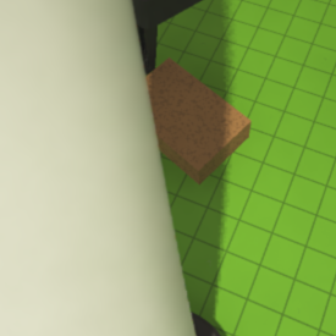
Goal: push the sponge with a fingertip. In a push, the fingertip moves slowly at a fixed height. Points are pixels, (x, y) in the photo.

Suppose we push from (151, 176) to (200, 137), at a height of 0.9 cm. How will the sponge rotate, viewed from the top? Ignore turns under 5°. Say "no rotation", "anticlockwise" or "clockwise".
anticlockwise

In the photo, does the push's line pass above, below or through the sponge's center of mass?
Below it

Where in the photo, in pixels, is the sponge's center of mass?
(183, 119)

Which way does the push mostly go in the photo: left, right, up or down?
right
